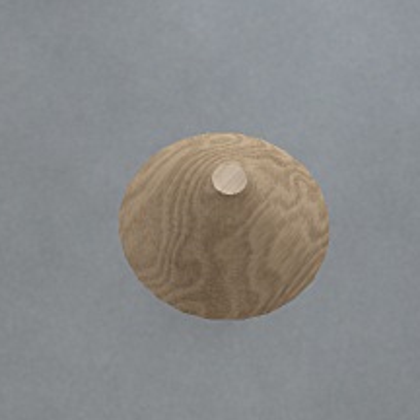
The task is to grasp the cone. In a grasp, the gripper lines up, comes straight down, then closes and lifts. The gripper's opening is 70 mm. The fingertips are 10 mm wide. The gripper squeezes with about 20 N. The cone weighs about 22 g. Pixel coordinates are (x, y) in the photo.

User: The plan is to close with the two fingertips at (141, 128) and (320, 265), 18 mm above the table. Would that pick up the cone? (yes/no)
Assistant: no
